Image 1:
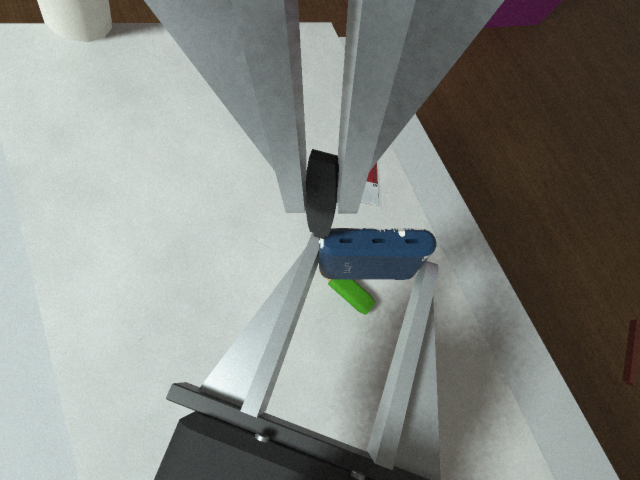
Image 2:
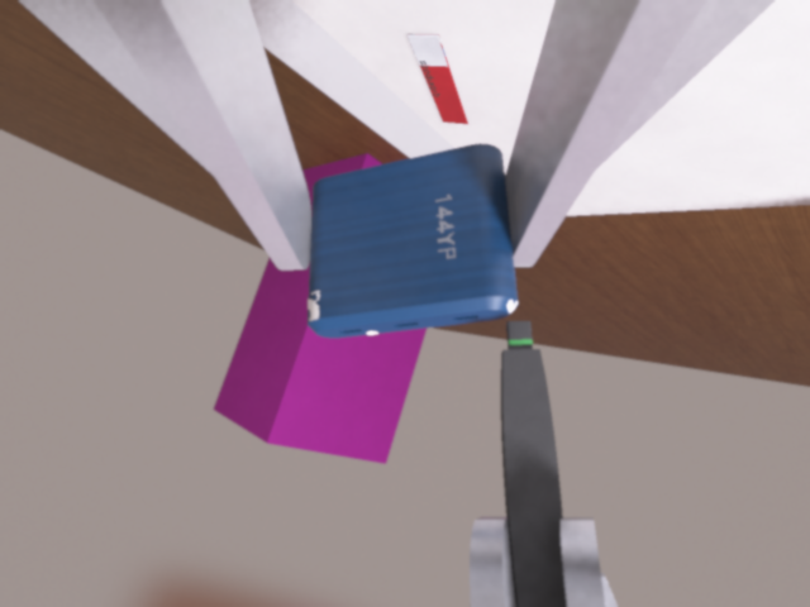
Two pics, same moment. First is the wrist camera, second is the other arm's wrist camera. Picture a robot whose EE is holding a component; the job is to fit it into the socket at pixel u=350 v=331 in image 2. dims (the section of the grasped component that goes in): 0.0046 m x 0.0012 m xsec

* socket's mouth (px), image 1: (412, 241)
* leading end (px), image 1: (319, 236)
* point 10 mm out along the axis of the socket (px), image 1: (418, 230)
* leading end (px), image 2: (518, 321)
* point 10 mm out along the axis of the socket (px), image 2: (350, 379)
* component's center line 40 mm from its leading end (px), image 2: (537, 558)
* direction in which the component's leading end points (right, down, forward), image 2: [-0.01, -0.95, 0.31]
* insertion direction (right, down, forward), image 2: [-0.02, -0.95, 0.32]
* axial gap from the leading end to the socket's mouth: 2 mm
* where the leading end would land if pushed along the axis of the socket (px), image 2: (517, 313)
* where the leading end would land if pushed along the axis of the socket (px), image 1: (319, 238)
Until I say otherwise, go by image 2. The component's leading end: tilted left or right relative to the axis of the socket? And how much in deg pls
right, 1°
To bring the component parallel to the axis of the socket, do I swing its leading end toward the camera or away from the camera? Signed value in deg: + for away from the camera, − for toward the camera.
1
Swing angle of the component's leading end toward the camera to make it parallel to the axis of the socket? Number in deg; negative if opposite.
-1
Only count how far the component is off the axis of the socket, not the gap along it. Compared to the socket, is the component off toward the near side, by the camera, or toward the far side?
Toward the near side, 8 mm.
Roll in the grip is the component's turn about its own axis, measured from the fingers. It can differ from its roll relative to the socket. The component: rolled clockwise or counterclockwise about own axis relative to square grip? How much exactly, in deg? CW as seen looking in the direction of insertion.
clockwise, 16°
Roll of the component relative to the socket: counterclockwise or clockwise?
clockwise
